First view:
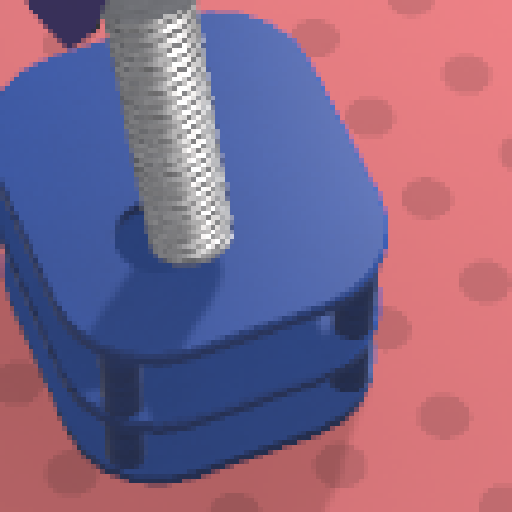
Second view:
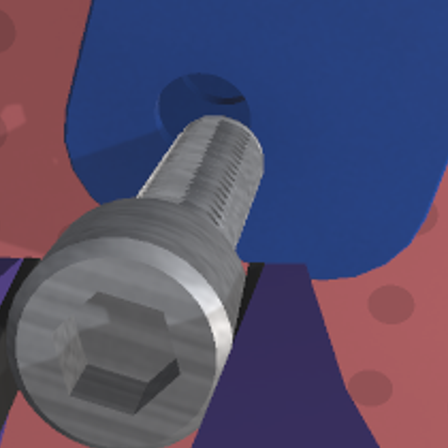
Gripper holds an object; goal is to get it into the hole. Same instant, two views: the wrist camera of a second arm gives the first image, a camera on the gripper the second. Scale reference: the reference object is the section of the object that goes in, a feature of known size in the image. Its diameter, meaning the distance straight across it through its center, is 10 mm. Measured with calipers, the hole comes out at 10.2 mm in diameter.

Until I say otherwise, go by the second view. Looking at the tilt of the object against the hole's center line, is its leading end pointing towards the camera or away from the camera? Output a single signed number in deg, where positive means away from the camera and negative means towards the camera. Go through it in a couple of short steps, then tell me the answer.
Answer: If it were straight, the object would be seen about 29° from end-on
It's seen about 18° from end-on
Its back end leans 29 - 18 = 11° towards the camera, so its leading end points away from the camera
Answer: 11
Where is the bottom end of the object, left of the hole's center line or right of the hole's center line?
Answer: right
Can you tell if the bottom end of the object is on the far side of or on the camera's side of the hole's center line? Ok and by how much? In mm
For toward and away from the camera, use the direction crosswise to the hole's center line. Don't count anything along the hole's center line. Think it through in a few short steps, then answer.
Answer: The second view: leading end at (218, 160), hole at (202, 117)
The first view: leading end at (191, 236), hole at (157, 235)
Let g be the gap along the axis, d the offset away from the second view's camera, and s the offset to the right in the second view
s ≈ 3.0 mm
In the second view it looks 3.6 mm out along the axis: 0.46 g + 0.89 d - 0.02 s = 3.6
In the first view it looks -0.3 mm out along the axis: 0.6 g - 0.77 d + 0.24 s = -0.3
Solving: g = 2.2 mm, d = 3.0 mm
Answer: far side, 3.0 mm
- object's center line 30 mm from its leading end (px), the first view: (152, 24)
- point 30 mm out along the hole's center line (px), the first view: (151, 57)
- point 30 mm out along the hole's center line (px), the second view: (143, 276)
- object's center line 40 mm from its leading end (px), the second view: (135, 316)
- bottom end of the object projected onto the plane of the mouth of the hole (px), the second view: (221, 150)
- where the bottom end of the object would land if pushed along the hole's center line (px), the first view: (191, 248)
